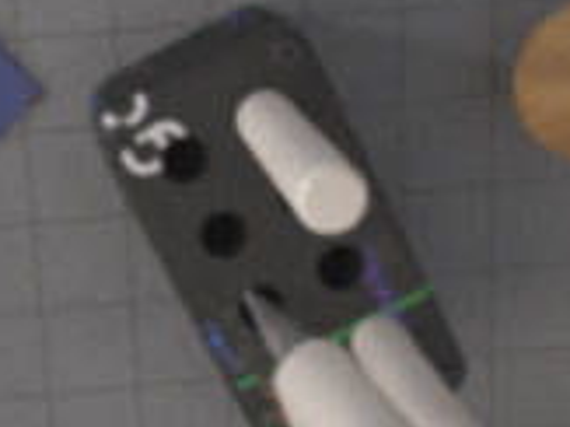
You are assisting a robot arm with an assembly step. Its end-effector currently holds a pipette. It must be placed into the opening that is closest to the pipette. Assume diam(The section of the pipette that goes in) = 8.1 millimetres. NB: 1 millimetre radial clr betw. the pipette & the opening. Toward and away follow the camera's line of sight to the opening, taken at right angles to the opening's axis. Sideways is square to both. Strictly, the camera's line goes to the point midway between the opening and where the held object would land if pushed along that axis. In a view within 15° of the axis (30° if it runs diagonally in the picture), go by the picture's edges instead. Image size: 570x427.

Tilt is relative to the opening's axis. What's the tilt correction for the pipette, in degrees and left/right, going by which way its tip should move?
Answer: 7.2° right
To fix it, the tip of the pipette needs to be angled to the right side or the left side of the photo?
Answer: It needs to be angled to the right side.
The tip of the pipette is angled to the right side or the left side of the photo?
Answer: It is angled to the left side.
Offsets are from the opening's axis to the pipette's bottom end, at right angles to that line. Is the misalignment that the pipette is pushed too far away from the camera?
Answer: No
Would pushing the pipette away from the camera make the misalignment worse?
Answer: No
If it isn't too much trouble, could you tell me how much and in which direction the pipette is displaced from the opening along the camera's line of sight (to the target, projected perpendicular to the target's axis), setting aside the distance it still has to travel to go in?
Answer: 1.2 mm toward the camera
